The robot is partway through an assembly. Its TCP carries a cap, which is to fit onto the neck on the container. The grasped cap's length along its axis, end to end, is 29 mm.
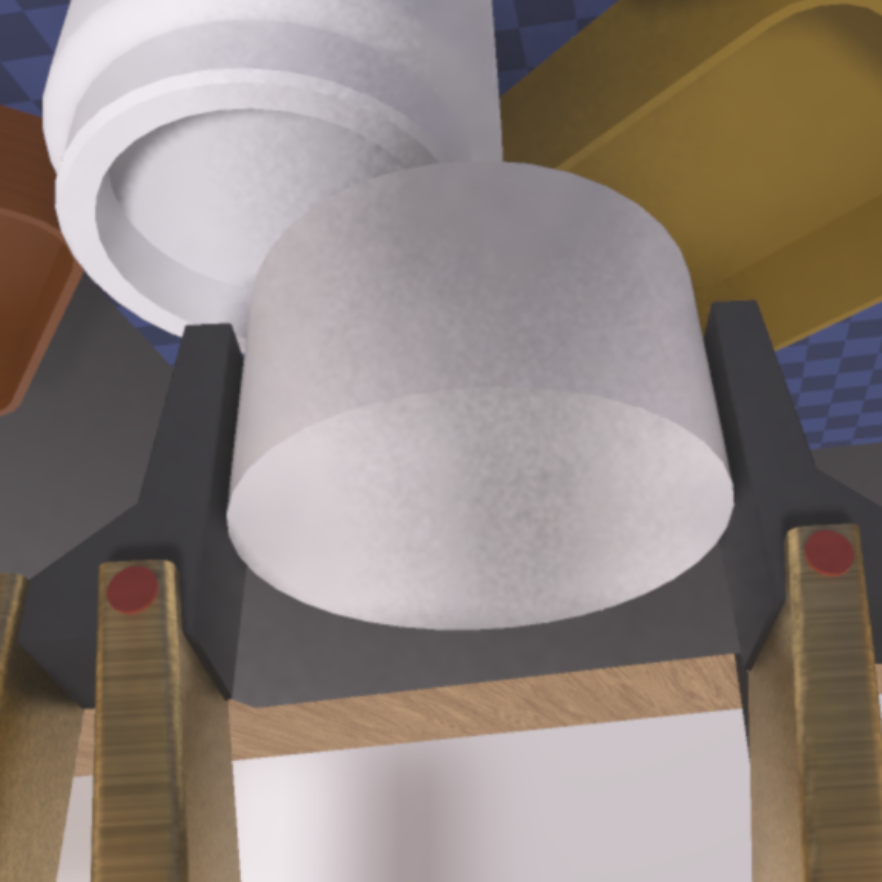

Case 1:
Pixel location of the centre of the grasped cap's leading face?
(474, 320)
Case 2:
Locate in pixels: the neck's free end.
(272, 239)
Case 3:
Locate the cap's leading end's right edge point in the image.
(684, 326)
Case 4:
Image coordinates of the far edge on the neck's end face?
(282, 356)
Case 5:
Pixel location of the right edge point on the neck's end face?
(468, 247)
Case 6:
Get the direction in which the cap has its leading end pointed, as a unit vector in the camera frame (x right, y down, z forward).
[-0.06, -0.80, 0.60]
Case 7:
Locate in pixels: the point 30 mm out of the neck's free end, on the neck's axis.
(251, 450)
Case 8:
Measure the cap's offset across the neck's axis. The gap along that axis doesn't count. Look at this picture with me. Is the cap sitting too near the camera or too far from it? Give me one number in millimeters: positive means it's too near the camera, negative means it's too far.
-6 mm
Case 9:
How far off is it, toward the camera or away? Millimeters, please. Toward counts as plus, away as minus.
-6 mm
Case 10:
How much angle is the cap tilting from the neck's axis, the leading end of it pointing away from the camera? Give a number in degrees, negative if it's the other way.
0
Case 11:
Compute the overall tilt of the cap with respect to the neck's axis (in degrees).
0°
